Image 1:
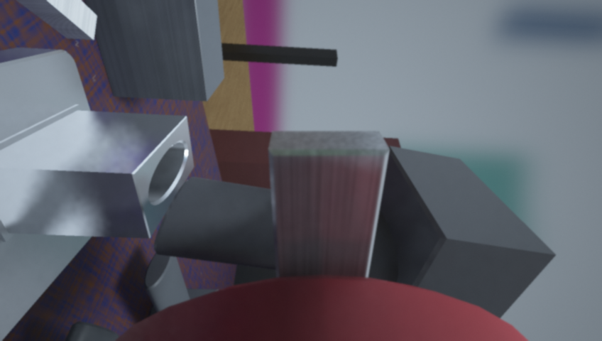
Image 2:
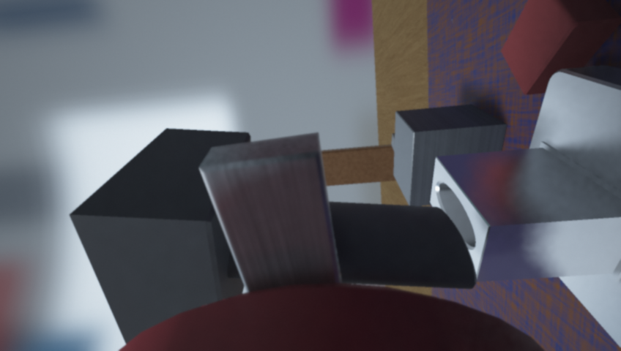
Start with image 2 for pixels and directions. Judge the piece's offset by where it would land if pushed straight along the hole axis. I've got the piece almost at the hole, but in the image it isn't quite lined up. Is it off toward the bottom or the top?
bottom
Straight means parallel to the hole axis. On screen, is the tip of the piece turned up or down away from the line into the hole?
down
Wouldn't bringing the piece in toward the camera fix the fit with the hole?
No
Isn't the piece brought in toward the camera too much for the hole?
Yes
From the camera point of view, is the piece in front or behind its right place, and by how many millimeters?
In front, 17.6 mm
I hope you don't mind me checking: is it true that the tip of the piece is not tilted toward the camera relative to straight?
Yes
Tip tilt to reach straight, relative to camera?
5° toward the camera.
